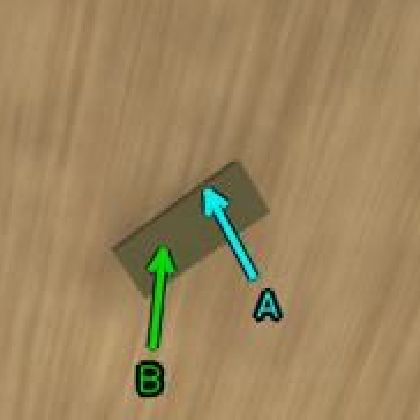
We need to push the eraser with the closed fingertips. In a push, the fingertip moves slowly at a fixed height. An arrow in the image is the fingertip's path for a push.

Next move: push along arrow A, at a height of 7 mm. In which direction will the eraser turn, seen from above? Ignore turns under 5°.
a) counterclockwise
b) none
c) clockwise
a
